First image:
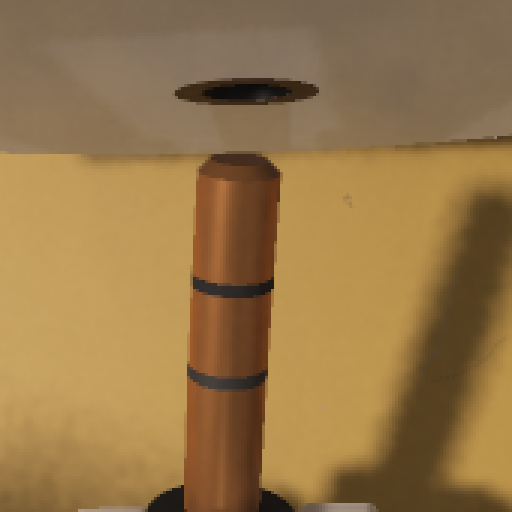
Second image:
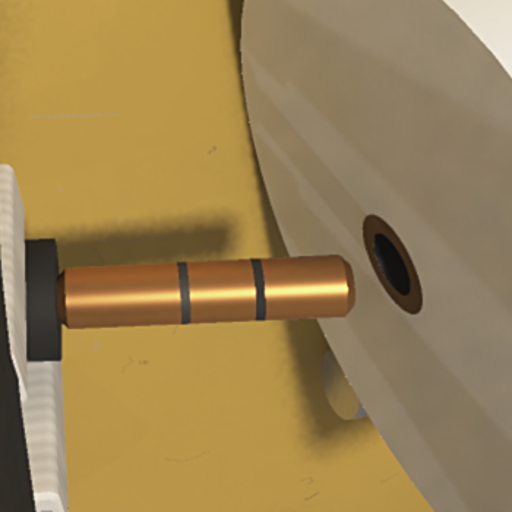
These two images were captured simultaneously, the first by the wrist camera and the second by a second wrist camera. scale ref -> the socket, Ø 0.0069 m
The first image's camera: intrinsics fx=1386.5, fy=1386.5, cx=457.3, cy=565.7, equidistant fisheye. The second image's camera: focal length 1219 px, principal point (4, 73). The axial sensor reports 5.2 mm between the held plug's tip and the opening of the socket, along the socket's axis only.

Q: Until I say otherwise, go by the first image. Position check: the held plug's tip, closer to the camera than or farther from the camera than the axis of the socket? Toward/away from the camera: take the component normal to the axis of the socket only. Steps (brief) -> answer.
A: The first image: tip at (240, 159), socket at (246, 92)
The second image: tip at (350, 285), socket at (391, 264)
Let g be the gap along the axis, d the offset away from the first image's camera, and s the offset to the right in the first image
s ≈ -0.5 mm
In the first image it looks 5.0 mm out along the axis: 0.98 g + 0.18 d = 5.0
In the second image it looks 0.4 mm across the axis (down is positive): -0.84 d + 0.55 s = 0.4
Solving: g = 5.2 mm, d = -0.8 mm
Answer: Closer
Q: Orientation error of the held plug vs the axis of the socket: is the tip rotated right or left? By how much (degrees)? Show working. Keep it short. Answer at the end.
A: Tip at (240, 159)
20 mm back along its center line: (225, 404)
If it were straight, that would be at (244, 425)
The difference has a component of 19.1 px left
At about 12.9 px/mm, that's 19.1 / 12.9 = 1.5 mm
Its tail end leans asin(1.5 / 20) = 4° that way, so its tip points right
Answer: Right, 4°
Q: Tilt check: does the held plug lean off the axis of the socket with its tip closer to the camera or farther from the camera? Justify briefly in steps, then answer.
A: If it were straight, the held plug would be seen about 82° from end-on
It's seen about 103° from end-on
Its tail end leans 103 - 82 = 21° farther from the camera, so its tip points closer to the camera
Answer: Closer
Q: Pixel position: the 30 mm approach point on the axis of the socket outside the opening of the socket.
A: (253, 487)
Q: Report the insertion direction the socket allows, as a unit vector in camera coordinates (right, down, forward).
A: [-0.01, -0.99, -0.16]
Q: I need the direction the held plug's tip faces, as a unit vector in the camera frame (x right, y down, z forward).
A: [0.11, -0.87, -0.48]
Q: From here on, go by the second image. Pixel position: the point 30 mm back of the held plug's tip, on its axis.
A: (58, 298)
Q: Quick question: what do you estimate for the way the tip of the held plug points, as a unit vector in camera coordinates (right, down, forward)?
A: [0.99, -0.06, -0.09]
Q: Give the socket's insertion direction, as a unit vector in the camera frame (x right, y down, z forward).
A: [0.93, -0.35, 0.14]
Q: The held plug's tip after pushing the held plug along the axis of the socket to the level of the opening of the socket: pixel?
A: (396, 266)
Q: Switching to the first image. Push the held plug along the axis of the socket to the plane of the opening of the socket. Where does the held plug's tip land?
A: (239, 90)
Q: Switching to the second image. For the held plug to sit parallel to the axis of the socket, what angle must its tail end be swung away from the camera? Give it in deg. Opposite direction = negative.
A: -8
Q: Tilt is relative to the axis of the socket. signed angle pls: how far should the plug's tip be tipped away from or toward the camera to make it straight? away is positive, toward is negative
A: +8°
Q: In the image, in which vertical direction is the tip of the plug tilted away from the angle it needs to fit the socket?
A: Down
